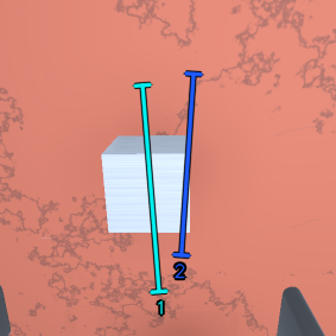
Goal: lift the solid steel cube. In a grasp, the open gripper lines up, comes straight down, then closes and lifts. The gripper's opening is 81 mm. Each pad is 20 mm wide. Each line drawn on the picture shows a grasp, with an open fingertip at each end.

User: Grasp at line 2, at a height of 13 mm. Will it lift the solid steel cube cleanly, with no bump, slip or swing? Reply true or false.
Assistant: true
